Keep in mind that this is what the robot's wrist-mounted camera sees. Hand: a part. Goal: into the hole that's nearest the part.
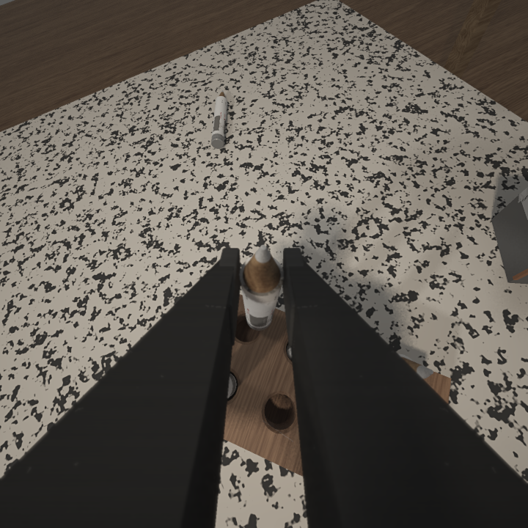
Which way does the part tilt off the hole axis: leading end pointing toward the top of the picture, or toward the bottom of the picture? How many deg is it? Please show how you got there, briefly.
Leading end at (259, 317)
50 mm back along its center line: (260, 299)
If it were straight, that would be at (260, 299)
The difference has a component of 0.0 px toward the bottom of the picture
At about 1.89 px/mm, that's 0.0 / 1.89 = 0.0 mm
Its rear end leans asin(0.0 / 50) = 0° that way
Answer: 0°
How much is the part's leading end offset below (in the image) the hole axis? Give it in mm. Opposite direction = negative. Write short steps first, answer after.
Leading end at (259, 317), hole at (246, 326)
Gap along the axis ≈ 16.6 mm
Pushed straight in, it lands at (258, 322)
Its miss has a component of 4.8 px toward the top of the picture
Scale that way ≈ 1.38 px/mm
Offset = 4.8 / 1.38 = 3.5 mm
Answer: -3.5
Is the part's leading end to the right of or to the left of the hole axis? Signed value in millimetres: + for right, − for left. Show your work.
Leading end at (259, 317), hole at (246, 326)
Gap along the axis ≈ 16.6 mm
Pushed straight in, it lands at (258, 322)
Its miss has a component of 12.3 px right
Scale that way ≈ 1.36 px/mm
Offset = 12.3 / 1.36 = 9.0 mm
Answer: +9.0
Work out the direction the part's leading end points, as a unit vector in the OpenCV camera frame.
[-0.02, 0.39, 0.92]
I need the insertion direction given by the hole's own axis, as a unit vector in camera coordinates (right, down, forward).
[-0.02, 0.39, 0.92]
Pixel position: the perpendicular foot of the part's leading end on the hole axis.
(245, 323)
